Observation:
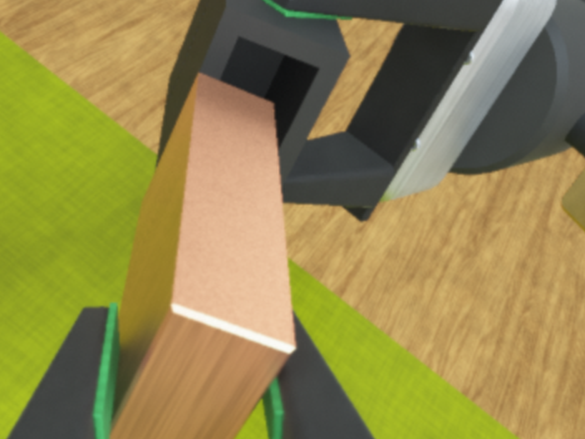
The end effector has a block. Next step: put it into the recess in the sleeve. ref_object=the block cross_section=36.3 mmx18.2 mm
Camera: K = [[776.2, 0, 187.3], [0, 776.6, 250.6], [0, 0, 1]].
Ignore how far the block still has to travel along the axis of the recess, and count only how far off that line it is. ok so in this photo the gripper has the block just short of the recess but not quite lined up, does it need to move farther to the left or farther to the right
farther to the right
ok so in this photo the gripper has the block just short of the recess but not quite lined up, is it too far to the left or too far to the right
too far to the left
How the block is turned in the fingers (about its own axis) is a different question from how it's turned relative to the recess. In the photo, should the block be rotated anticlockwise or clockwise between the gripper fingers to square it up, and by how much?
It should be rotated 23° anticlockwise between the fingers.
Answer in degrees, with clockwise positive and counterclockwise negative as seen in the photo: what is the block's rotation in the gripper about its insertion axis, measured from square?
+23°
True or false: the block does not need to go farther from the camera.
True
